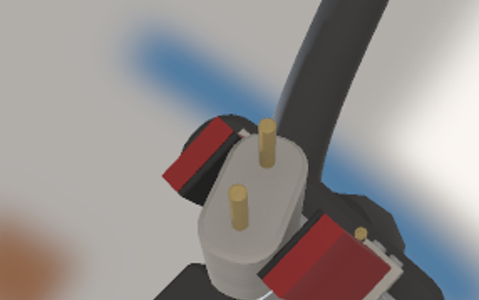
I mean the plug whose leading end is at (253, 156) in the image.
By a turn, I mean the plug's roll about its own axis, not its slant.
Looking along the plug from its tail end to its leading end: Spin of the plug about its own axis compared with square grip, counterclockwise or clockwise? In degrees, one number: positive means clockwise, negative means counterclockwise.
26
